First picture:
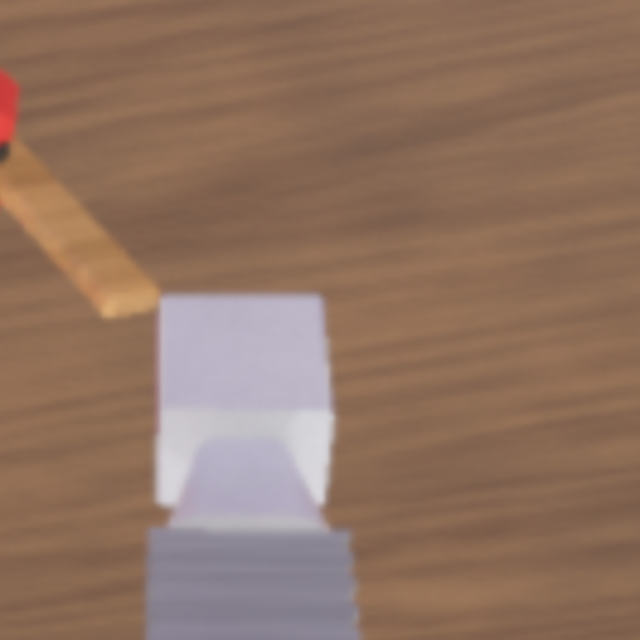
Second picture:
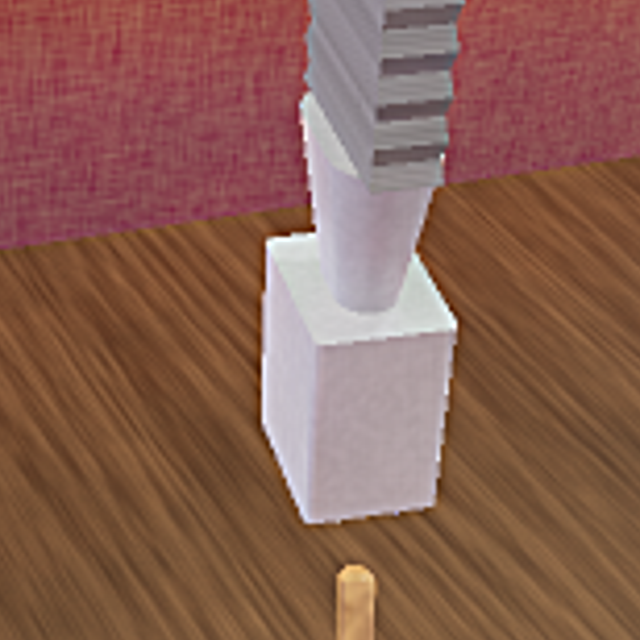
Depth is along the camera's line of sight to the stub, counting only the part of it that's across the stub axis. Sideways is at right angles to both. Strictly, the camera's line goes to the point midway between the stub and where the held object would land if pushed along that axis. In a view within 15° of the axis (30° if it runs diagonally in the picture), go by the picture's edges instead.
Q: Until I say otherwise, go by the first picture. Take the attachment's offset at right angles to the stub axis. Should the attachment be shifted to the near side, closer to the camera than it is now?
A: Yes
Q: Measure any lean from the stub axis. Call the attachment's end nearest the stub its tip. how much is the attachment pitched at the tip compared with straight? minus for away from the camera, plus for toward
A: -25°
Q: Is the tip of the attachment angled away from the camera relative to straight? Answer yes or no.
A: yes
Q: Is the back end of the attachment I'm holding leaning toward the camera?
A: Yes.
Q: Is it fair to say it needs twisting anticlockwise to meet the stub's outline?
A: No
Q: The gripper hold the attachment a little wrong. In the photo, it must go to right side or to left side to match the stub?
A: Left side
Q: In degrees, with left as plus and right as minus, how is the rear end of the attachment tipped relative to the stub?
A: +23°
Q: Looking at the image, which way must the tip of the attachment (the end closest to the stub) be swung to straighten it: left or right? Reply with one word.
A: left
